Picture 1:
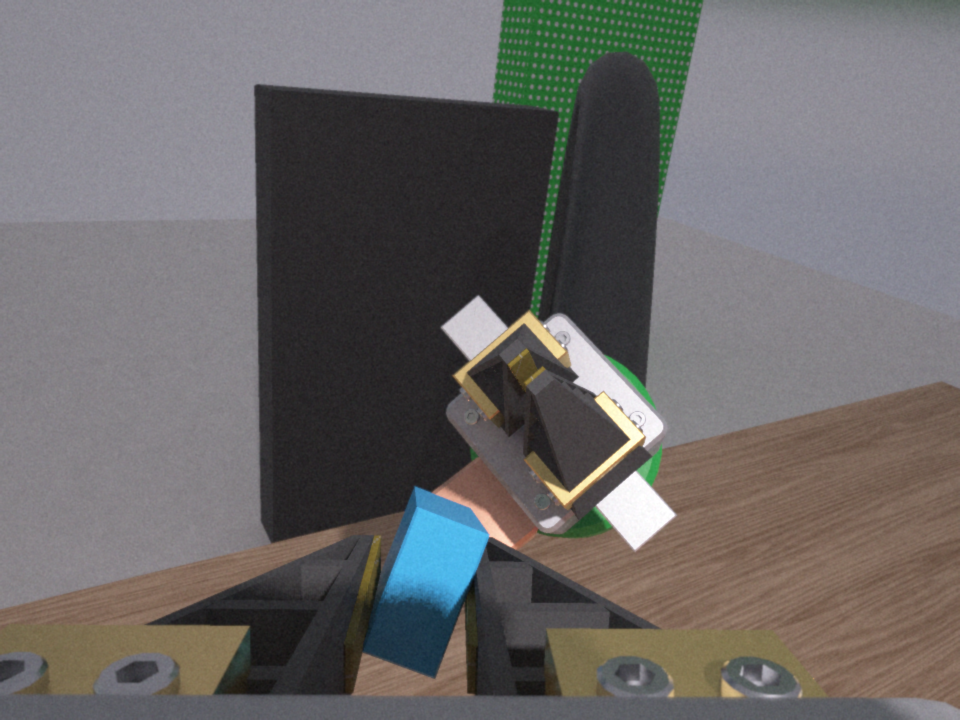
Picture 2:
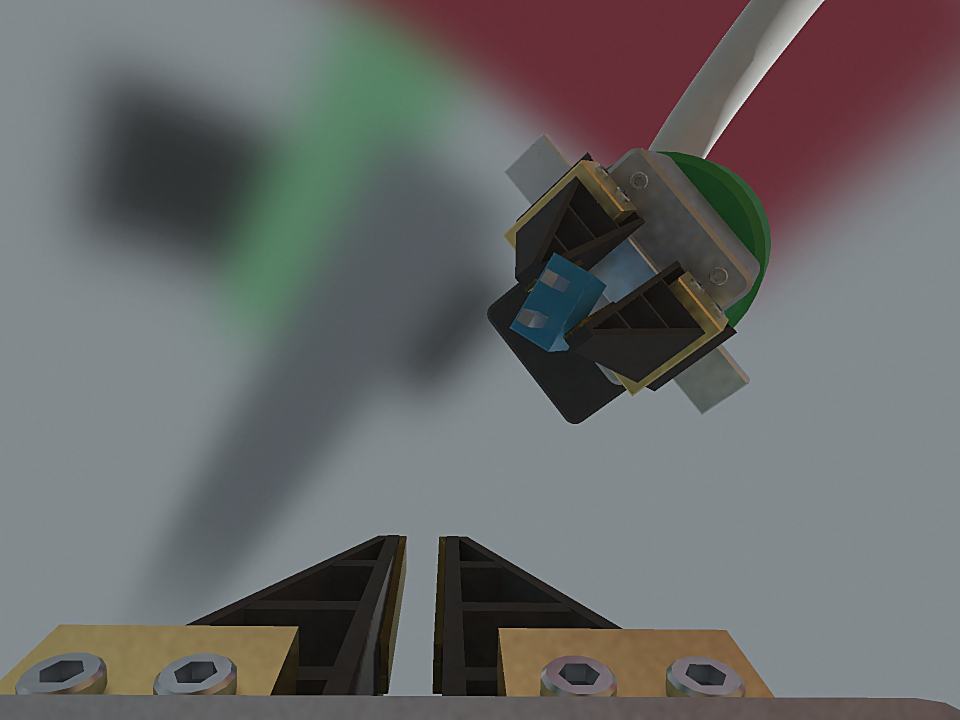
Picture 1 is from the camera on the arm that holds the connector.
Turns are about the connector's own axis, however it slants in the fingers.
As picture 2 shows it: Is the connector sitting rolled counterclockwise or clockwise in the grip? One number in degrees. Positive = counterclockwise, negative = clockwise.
20
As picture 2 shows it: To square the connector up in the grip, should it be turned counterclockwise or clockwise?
clockwise
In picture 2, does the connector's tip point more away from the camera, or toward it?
toward
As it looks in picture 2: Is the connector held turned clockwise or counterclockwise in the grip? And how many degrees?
20 deg counterclockwise
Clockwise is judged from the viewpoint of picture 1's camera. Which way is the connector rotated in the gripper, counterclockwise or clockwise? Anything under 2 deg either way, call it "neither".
clockwise
